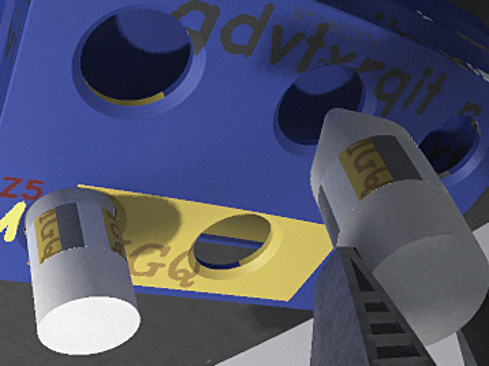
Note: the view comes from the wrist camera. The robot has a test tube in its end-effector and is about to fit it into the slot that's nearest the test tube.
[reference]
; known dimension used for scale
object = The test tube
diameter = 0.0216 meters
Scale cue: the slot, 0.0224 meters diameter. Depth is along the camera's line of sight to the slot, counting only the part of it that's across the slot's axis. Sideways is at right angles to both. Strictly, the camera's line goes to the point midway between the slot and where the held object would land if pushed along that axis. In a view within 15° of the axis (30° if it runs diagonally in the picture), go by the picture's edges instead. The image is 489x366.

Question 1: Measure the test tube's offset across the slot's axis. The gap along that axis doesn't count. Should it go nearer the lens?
No
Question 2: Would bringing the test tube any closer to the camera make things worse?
Yes
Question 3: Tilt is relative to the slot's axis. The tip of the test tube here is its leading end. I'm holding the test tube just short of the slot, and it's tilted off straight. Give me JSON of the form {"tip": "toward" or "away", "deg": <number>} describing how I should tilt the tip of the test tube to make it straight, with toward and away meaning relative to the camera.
{"tip": "toward", "deg": 16}
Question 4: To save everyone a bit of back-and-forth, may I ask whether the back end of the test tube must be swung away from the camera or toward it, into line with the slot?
Away
